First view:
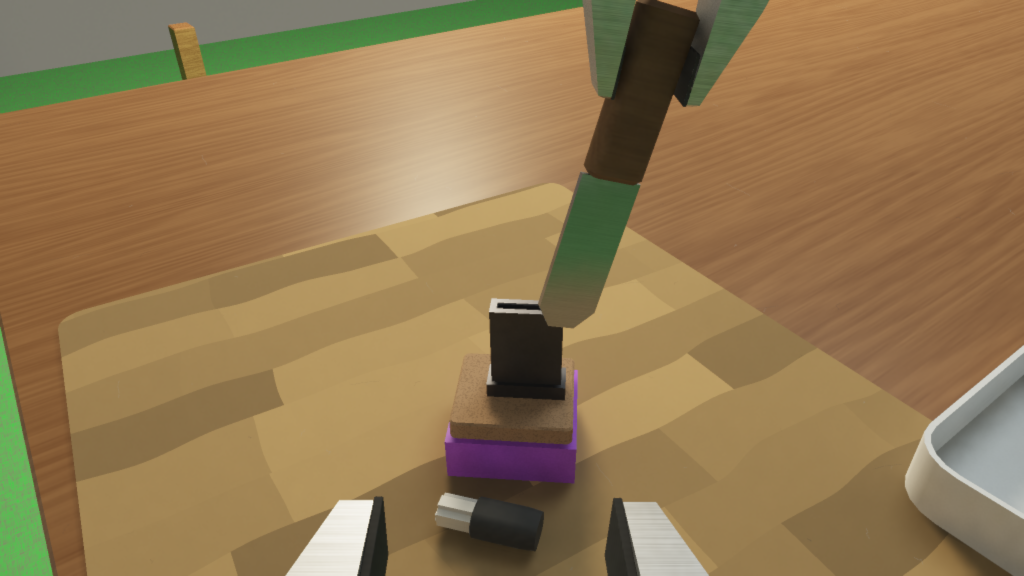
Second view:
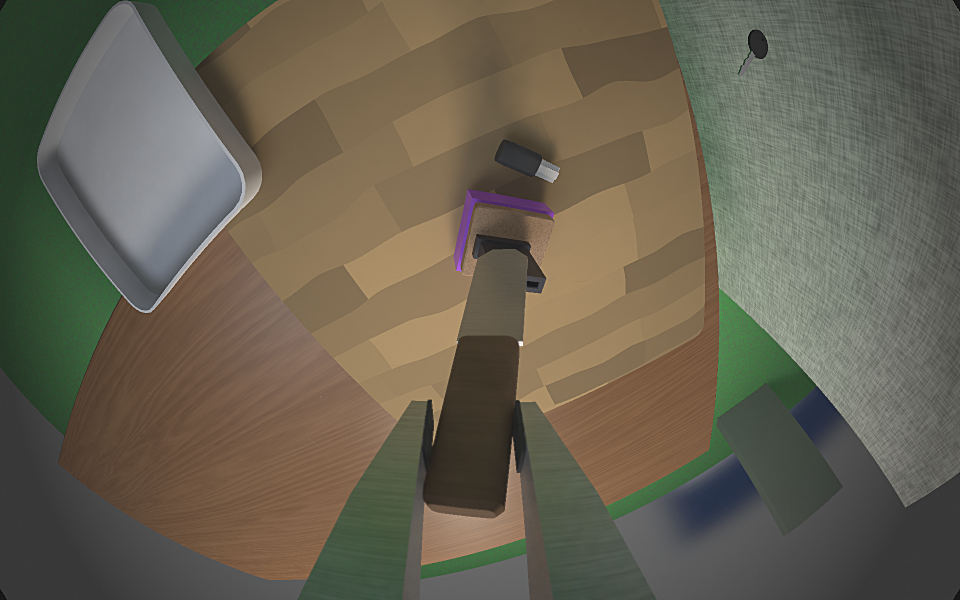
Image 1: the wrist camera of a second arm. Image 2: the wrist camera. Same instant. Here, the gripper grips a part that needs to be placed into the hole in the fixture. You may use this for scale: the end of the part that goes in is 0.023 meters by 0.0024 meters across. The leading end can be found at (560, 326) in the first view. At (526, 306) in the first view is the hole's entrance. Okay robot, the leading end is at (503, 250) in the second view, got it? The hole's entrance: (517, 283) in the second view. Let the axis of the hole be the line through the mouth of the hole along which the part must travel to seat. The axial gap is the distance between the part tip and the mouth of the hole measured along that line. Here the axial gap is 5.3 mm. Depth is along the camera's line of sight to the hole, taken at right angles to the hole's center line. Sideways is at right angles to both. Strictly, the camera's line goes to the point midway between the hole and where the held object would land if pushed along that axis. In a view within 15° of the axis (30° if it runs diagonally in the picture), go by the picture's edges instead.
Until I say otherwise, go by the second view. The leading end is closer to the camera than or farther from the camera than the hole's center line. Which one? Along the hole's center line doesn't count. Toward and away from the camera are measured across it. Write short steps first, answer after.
The second view: leading end at (503, 250), hole at (517, 283)
The first view: leading end at (560, 326), hole at (526, 306)
Let g be the gap along the axis, d the offset away from the second view's camera, and s the offset to the right in the second view
s ≈ 1.1 mm
In the second view it looks -17.0 mm out along the axis: 0.57 g + 0.82 d = -17.0
In the first view it looks -7.5 mm out along the axis: 0.82 g + 0.47 d - 0.32 s = -7.5
Solving: g = 5.3 mm, d = -24.4 mm
Answer: Closer
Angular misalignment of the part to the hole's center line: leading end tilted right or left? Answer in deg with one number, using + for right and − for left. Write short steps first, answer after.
Leading end at (503, 250)
50 mm back along its center line: (492, 322)
If it were straight, that would be at (534, 310)
The difference has a component of 42.7 px left
At about 2.75 px/mm, that's 42.7 / 2.75 = 15.5 mm
Its back end leans asin(15.5 / 50) = 18° that way, so its leading end points right
Answer: 18
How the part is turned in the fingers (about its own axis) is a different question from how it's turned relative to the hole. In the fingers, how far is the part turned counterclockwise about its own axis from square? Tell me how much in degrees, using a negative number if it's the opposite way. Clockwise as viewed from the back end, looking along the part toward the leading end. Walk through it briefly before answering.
Across its leading end, its midline runs from (492, 250) to (515, 249)
Square in the fingers, that would run from (492, 249) to (515, 251)
So it's rolled about 9° counterclockwise
Answer: 9
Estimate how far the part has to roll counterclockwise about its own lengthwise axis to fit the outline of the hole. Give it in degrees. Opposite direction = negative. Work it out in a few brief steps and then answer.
Across its leading end, its midline runs from (492, 250) to (515, 249)
Matched to the hole, that would run from (493, 247) to (514, 253)
So it's rolled about 20° counterclockwise
Answer: -20
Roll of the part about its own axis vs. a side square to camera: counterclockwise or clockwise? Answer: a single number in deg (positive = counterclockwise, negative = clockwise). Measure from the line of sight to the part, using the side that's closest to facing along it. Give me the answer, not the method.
12
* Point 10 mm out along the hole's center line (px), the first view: (526, 286)
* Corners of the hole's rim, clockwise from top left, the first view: (498, 303), (556, 305), (555, 310), (497, 307)
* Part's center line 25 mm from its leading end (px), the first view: (580, 268)
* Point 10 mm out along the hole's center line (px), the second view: (522, 293)
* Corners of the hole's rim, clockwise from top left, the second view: (497, 277), (539, 282), (537, 288), (495, 283)
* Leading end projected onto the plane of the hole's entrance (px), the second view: (501, 245)
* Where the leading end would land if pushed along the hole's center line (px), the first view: (559, 337)
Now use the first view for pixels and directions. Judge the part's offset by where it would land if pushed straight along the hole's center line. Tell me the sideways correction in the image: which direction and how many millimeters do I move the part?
Left, 13.4 mm
